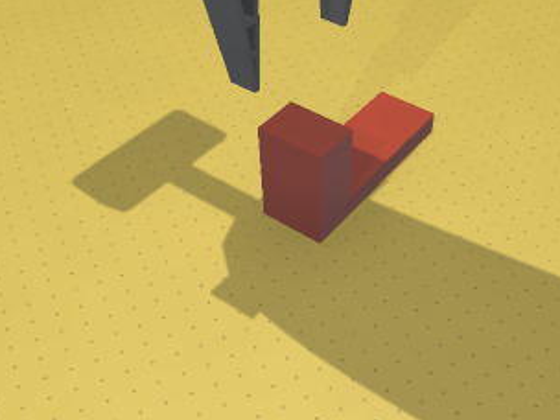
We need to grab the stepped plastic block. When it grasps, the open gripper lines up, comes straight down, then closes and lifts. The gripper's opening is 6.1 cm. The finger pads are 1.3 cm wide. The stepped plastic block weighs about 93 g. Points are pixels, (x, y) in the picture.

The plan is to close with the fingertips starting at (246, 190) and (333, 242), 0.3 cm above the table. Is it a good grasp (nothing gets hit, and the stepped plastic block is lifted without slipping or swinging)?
Yes
